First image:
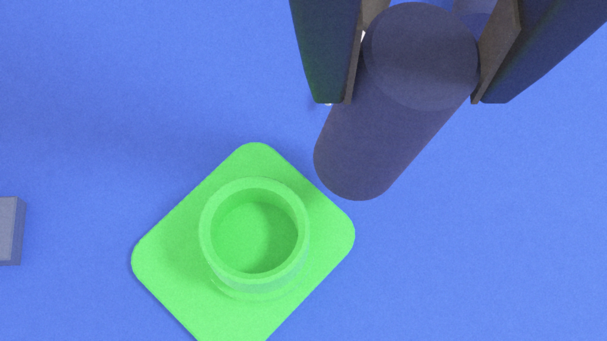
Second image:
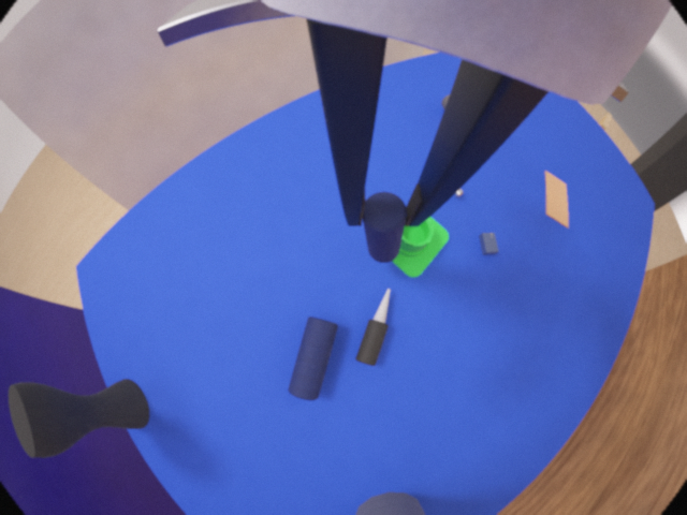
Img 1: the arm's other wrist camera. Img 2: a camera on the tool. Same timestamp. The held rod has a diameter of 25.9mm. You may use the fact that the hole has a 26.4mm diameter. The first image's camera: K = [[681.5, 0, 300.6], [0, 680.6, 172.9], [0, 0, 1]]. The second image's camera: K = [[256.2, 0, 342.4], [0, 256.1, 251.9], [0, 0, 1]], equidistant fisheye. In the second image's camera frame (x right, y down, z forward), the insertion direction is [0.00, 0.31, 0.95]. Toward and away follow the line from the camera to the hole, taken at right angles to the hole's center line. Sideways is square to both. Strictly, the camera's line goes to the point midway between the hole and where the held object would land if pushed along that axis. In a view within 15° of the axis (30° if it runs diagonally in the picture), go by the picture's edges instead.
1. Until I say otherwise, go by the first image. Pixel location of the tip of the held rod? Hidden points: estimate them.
[354, 161]

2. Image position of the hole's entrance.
[253, 228]

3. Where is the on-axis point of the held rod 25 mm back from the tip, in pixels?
[375, 128]

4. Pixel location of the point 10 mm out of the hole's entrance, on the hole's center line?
[251, 219]

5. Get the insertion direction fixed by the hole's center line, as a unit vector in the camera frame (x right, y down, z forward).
[0.00, 0.33, 0.94]

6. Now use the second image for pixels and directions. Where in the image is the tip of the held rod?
[383, 248]

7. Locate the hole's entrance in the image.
[415, 228]

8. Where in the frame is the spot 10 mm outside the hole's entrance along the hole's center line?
[419, 223]

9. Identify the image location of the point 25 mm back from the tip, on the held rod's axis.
[384, 236]

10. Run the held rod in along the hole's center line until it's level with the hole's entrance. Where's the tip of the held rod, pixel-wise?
[383, 249]

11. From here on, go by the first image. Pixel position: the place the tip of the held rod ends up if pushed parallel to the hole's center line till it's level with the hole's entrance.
[353, 165]

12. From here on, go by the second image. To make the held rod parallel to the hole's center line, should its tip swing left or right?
left

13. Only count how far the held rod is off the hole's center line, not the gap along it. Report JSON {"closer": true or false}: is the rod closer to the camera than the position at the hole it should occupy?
{"closer": true}

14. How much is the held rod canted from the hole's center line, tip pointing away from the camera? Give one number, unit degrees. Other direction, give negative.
5

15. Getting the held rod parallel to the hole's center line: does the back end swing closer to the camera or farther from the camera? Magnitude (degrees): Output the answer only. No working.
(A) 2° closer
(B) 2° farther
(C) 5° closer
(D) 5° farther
D

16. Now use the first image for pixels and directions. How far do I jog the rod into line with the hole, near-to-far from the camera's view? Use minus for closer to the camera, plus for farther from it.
-20.1 mm

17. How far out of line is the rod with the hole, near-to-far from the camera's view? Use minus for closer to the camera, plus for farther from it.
+20.1 mm
